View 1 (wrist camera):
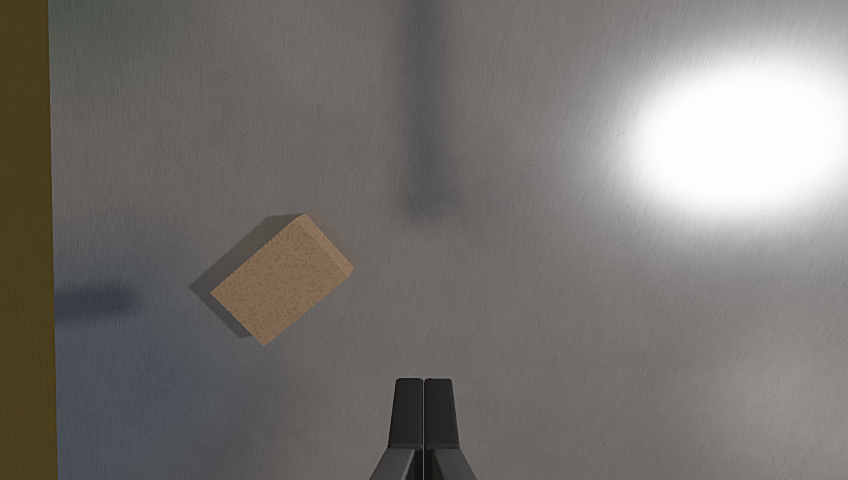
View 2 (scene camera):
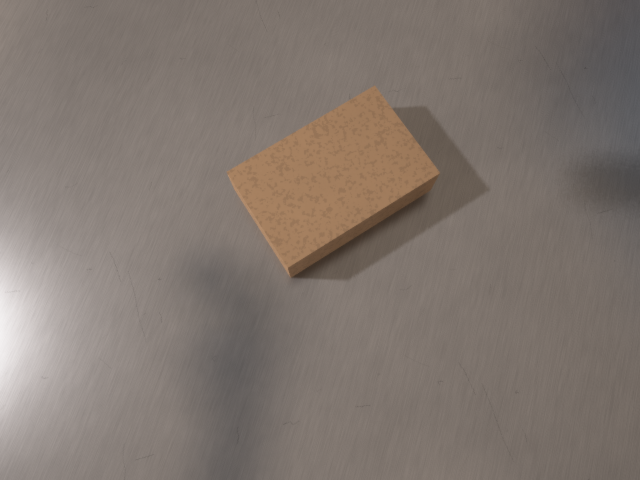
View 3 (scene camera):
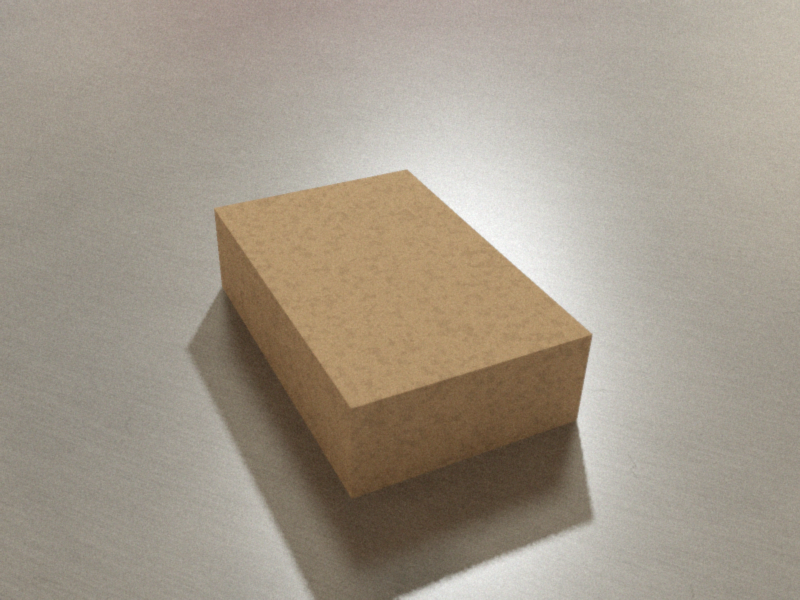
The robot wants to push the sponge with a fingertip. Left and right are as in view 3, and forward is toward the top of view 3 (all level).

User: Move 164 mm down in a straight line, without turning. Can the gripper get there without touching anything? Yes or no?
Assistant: Yes
